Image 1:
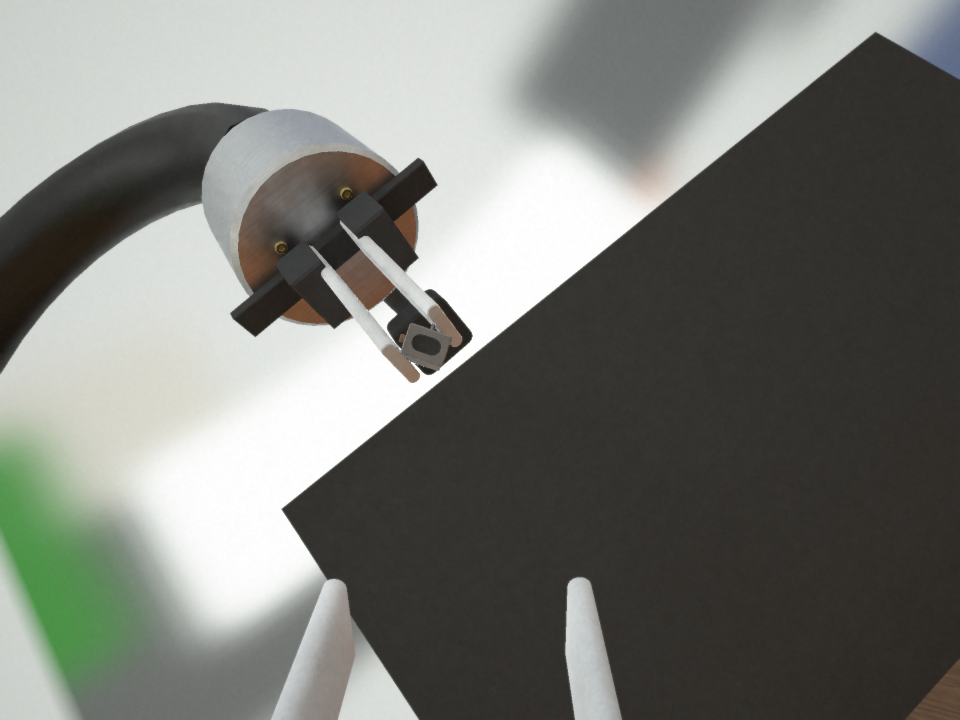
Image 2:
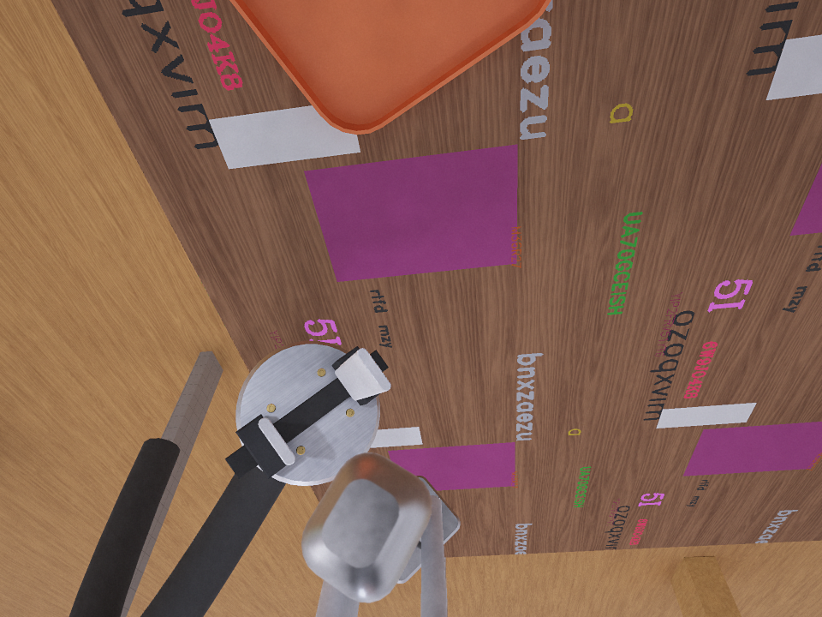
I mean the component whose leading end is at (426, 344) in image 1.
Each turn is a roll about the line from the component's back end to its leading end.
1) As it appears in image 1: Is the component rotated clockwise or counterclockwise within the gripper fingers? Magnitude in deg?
30° counterclockwise
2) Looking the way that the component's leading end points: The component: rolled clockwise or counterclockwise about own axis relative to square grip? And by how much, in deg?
30° clockwise
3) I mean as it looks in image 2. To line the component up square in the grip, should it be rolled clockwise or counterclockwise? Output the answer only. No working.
Counterclockwise
